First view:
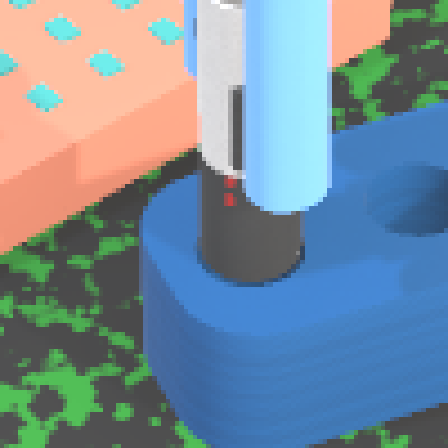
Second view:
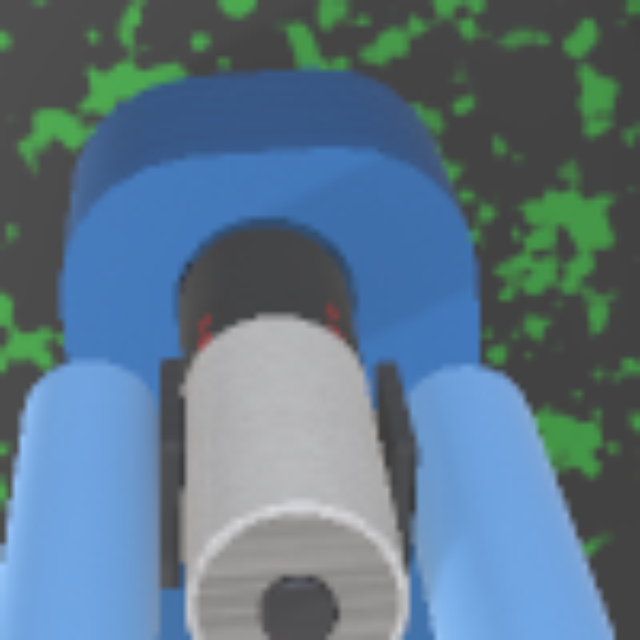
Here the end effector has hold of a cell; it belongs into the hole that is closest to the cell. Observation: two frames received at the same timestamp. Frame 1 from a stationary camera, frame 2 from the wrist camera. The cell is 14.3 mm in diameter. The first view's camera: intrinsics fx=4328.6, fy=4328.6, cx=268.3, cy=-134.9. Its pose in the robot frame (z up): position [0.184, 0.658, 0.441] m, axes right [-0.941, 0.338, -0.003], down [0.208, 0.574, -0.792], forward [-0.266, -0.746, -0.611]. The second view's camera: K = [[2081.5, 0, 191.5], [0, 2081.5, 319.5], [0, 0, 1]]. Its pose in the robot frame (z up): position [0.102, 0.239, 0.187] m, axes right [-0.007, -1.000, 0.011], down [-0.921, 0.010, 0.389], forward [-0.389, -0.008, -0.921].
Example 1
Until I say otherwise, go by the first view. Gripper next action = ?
It's lined up and straight, so push it straight in.
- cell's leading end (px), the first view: (250, 249)
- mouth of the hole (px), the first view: (250, 249)
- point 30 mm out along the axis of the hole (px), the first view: (249, 88)
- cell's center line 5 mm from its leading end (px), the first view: (250, 223)
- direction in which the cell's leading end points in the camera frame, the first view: [0.00, 0.79, 0.61]
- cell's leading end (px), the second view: (263, 303)
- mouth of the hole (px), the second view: (266, 302)
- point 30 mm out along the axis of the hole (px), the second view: (284, 462)
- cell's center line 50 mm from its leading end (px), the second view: (297, 606)
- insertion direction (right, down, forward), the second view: [-0.01, -0.39, 0.92]
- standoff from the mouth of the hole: 0 mm
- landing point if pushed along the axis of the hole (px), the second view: (263, 302)
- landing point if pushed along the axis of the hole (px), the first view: (250, 250)
